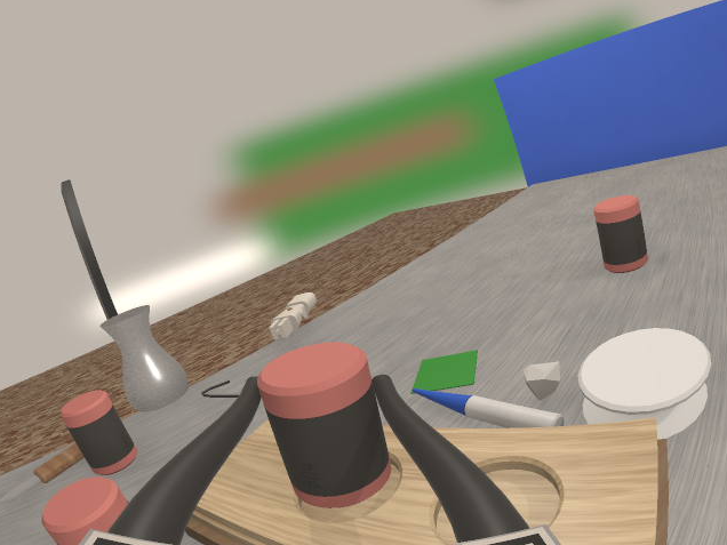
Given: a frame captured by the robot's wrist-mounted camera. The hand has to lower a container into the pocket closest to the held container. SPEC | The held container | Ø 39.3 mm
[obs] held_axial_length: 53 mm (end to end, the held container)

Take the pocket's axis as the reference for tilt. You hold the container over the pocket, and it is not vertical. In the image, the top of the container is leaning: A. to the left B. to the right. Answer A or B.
B
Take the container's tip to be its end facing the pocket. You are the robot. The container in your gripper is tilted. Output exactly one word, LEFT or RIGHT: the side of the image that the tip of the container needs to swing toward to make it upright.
RIGHT
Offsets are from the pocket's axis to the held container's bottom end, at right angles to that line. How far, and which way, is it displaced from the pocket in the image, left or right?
0.9 mm left
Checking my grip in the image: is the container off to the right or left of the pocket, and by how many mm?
Left, 0.9 mm
